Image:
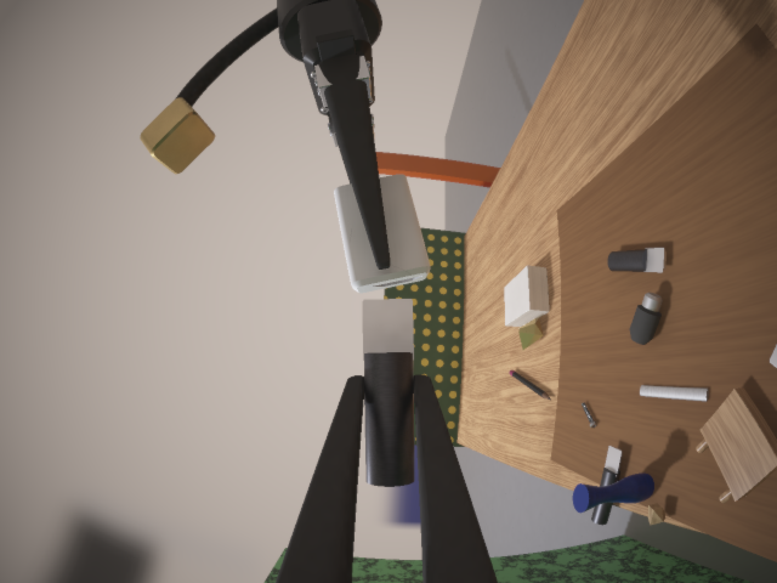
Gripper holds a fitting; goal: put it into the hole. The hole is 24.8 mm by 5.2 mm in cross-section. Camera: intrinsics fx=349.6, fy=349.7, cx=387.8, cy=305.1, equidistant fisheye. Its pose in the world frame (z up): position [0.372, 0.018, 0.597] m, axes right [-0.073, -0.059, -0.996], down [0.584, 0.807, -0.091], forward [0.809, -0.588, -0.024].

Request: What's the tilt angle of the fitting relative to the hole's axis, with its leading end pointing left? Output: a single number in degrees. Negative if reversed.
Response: -11.3
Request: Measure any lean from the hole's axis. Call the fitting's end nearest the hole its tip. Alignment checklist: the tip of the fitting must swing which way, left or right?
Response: left
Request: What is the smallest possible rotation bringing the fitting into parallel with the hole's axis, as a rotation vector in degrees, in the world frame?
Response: [-10, 5, 1]
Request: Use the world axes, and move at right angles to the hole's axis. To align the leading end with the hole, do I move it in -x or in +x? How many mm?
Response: +x, 11.6 mm
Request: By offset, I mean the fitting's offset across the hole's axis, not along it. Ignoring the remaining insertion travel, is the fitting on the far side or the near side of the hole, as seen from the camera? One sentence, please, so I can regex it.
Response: It is on the near side.
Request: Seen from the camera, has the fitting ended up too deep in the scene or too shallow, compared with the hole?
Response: Too shallow
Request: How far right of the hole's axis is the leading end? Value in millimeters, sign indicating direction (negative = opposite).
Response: -6.1
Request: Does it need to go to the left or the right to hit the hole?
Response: right
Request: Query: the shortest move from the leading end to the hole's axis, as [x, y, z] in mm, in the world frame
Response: [11.6, -7.8, -7.3]
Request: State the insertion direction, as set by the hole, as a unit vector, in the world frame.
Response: [-0.40, -0.87, 0.29]
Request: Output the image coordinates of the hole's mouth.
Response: [397, 282]
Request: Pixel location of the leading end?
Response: [387, 299]
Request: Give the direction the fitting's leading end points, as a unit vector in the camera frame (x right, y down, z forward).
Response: [-0.02, -0.98, 0.18]
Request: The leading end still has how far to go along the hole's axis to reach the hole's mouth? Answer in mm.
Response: 10.0 mm
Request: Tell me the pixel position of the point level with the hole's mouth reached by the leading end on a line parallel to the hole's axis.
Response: [382, 277]
